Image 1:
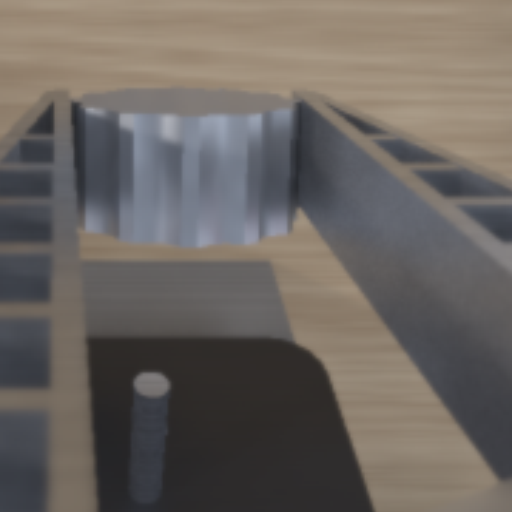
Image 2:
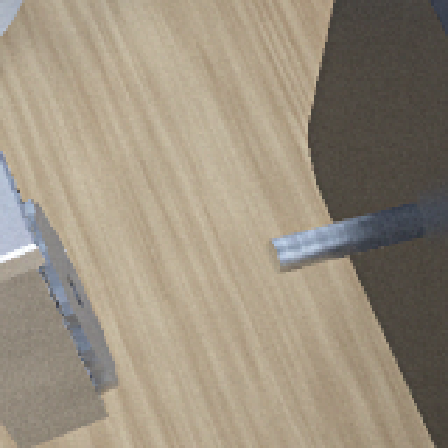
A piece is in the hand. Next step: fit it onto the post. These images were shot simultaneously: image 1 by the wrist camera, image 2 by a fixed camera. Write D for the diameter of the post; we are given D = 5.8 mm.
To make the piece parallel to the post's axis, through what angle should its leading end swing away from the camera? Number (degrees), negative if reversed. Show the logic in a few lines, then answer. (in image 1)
If it were straight, the piece would be seen about 56° from end-on
It's seen about 76° from end-on
Its tail end leans 76 - 56 = 20° away from the camera, so its leading end points towards the camera
Answer: 20
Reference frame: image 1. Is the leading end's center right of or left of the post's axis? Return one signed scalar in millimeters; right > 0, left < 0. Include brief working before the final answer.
Leading end at (182, 216), post at (151, 384)
Gap along the axis ≈ 33.6 mm
Pushed straight on, it lands at (169, 384)
Its miss has a component of 17.2 px right
Scale that way ≈ 6.1 px/mm
Offset = 17.2 / 6.1 = 2.8 mm
Answer: 2.8
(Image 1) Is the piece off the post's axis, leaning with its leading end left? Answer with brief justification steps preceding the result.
Leading end at (182, 216)
10 mm back along its center line: (183, 150)
If it were straight, that would be at (186, 159)
The difference has a component of 3.7 px left
At about 6.97 px/mm, that's 3.7 / 6.97 = 0.5 mm
Its tail end leans asin(0.5 / 10) = 3° that way, so its leading end points right
Answer: No
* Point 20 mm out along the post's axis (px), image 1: (158, 289)
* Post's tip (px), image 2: (273, 256)
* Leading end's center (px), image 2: (75, 291)
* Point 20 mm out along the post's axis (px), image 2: (159, 286)
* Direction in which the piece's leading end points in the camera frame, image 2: [0.89, -0.43, -0.13]
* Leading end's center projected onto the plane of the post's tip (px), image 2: (267, 242)
